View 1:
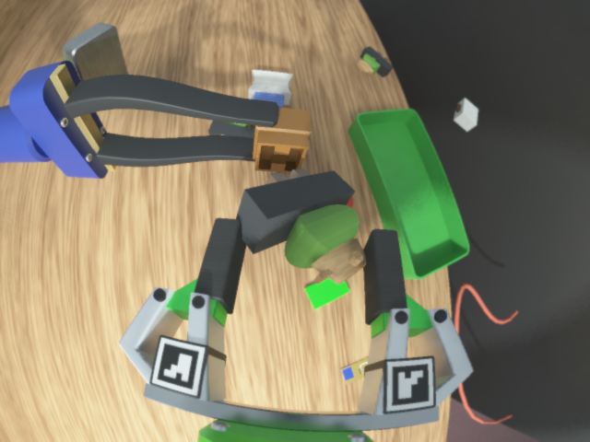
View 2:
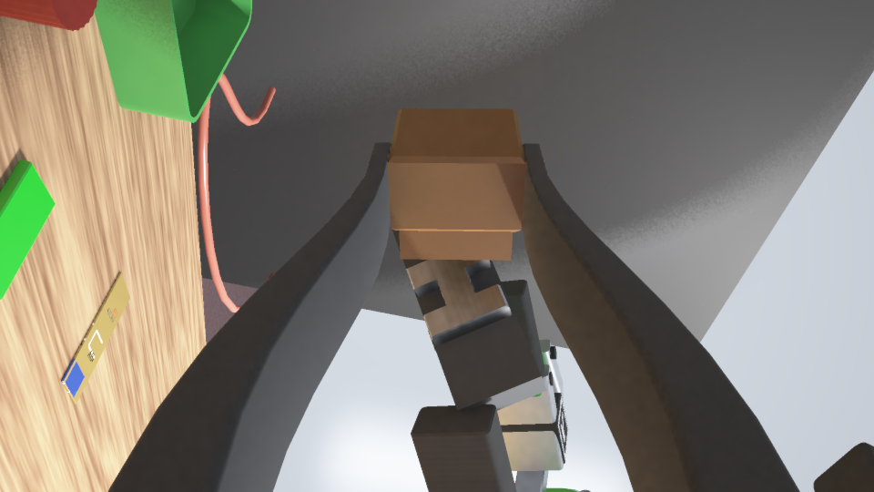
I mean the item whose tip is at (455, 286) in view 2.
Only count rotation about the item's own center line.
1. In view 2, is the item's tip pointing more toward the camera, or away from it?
Toward

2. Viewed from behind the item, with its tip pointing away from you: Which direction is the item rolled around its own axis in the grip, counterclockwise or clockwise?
Clockwise

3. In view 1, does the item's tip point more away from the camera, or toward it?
Away

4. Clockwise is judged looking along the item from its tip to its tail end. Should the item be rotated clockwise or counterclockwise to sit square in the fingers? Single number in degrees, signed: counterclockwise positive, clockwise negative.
-26

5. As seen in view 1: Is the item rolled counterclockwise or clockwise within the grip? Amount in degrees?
Clockwise, 26°
